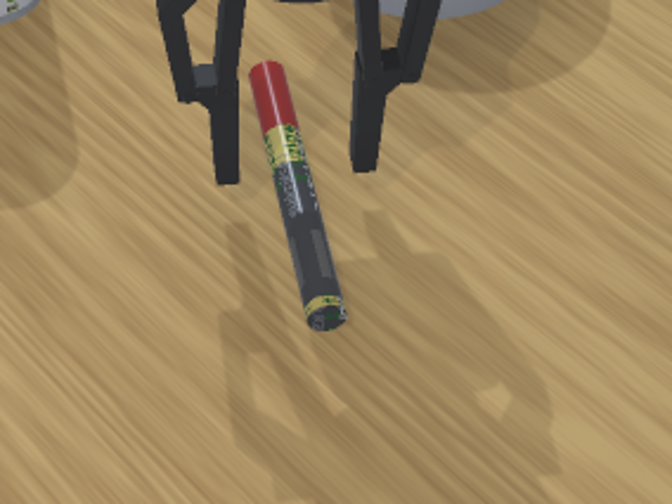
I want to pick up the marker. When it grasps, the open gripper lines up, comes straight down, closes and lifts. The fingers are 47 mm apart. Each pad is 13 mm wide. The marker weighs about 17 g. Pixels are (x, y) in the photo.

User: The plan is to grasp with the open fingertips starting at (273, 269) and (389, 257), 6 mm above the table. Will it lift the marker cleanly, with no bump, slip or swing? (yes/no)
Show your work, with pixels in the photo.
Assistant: Way in: clear.
The fingers overlap it by 10 mm from their tips.
Width at the pads: 17 mm
Once gripped, the pads press on it about 5° from head-on.
Weight: about 17 g
Center of mass: (294, 187), 42 mm horizontally from the middle of where it's gripped
The pads can hold that.
Answer: yes
